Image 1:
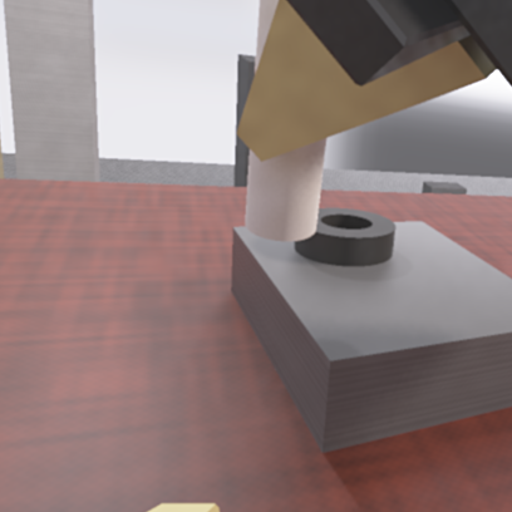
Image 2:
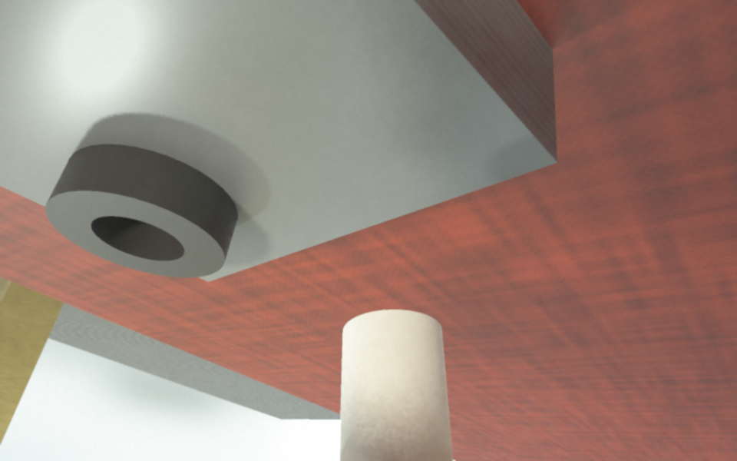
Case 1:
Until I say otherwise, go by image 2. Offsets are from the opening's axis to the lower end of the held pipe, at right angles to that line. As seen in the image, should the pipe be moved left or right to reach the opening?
Left
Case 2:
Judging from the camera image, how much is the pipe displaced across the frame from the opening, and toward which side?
42.6 mm toward the right
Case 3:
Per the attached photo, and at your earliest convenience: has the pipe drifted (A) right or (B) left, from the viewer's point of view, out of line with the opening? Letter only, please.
A
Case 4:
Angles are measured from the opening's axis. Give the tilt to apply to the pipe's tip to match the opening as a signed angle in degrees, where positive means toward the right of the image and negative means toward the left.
+6.0°
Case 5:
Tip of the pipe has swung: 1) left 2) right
1
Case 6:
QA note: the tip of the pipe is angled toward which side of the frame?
Left
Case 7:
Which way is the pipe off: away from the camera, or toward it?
toward
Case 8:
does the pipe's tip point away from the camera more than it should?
yes
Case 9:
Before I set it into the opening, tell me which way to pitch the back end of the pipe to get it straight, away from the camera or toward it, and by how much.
Away from the camera by 7.7°
